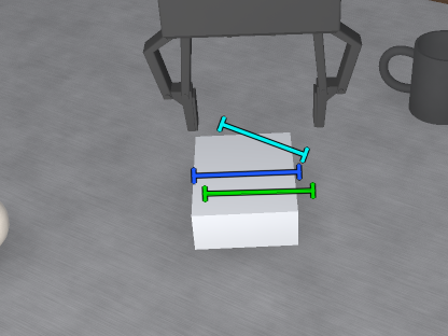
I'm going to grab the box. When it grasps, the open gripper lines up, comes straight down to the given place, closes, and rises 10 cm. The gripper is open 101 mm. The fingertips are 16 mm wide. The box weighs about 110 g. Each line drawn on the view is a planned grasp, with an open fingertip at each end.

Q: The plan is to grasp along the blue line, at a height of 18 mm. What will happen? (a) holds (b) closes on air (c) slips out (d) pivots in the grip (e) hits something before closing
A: a
